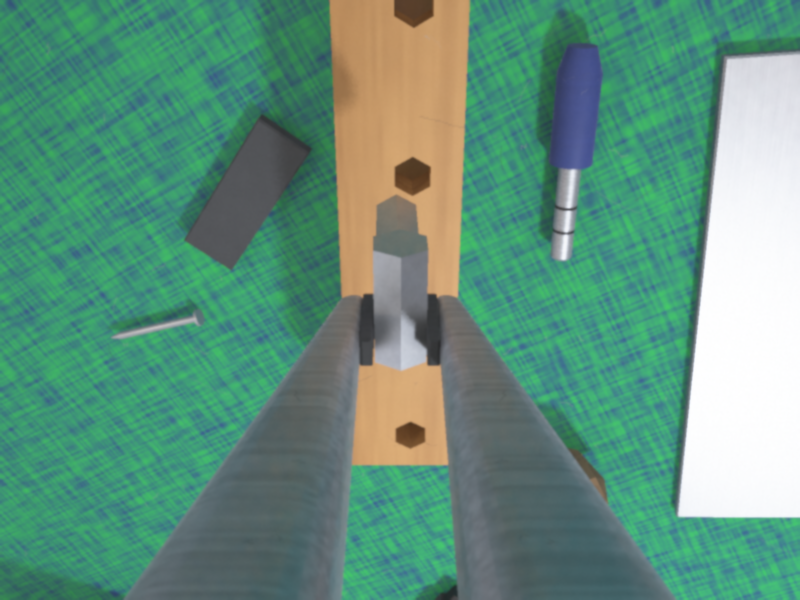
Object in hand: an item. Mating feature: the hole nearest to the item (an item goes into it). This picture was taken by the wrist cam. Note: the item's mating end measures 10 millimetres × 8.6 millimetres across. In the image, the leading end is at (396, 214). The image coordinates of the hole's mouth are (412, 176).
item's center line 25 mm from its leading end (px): (398, 268)
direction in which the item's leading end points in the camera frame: [-0.02, -0.51, 0.86]
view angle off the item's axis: 24.6 degrees
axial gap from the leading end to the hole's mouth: 25.7 mm
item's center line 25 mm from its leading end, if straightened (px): (395, 263)
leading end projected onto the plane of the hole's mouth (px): (396, 175)

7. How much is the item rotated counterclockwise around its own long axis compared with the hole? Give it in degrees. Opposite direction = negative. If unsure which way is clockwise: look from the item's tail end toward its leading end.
0.0

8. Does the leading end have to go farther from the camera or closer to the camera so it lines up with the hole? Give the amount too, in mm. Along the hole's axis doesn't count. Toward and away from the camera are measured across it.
0.5 mm farther

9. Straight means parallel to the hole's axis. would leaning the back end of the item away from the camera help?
no

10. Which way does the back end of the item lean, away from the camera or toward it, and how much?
Away from the camera, 2.5 degrees.

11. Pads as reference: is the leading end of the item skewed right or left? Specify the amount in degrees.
1.1 degrees left

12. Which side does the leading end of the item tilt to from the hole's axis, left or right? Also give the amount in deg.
1.0 degrees left
